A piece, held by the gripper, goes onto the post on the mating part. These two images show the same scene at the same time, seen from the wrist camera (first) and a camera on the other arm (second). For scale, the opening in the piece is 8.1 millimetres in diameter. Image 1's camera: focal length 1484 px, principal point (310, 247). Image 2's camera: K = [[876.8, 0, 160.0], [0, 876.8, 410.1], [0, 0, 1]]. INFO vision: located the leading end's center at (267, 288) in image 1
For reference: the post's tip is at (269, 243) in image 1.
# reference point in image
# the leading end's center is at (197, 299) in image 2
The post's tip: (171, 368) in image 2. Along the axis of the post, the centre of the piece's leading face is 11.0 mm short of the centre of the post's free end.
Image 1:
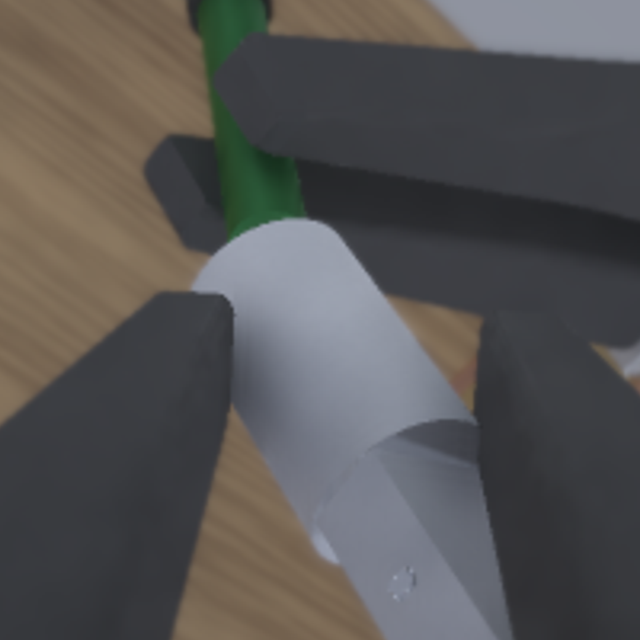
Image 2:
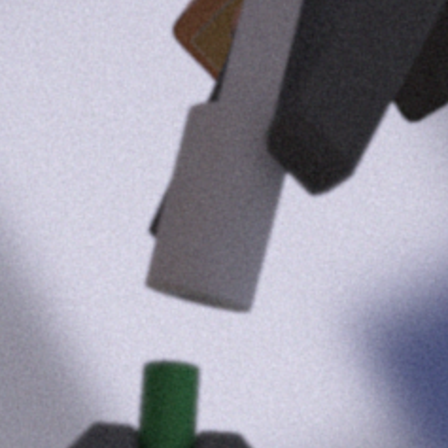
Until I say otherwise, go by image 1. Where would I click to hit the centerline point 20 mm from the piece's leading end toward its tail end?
(377, 455)
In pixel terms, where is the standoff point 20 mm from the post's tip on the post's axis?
(296, 402)
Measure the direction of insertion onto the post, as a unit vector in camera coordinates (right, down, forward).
[-0.13, -0.65, 0.75]
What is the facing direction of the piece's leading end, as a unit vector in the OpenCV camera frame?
[-0.43, -0.60, 0.67]
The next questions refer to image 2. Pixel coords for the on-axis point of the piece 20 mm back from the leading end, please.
(234, 154)
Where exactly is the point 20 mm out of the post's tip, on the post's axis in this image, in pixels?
(182, 224)
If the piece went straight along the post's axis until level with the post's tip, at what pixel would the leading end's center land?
(191, 377)
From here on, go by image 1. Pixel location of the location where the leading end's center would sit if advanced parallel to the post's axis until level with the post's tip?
(253, 206)
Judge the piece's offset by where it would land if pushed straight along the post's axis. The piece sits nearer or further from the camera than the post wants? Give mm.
Nearer, 5 mm.
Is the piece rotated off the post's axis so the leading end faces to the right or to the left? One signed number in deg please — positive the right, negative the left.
-18
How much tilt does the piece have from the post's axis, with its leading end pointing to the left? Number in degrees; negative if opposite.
+18
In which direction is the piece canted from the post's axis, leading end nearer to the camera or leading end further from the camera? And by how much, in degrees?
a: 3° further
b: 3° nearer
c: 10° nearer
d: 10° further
b
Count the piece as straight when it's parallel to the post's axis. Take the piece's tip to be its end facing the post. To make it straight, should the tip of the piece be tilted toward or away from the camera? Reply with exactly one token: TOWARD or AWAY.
AWAY
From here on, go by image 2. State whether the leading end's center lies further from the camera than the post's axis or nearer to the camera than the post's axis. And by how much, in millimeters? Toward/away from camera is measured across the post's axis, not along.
further, 4 mm
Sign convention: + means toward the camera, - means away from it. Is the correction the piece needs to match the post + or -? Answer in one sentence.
The correction is +.
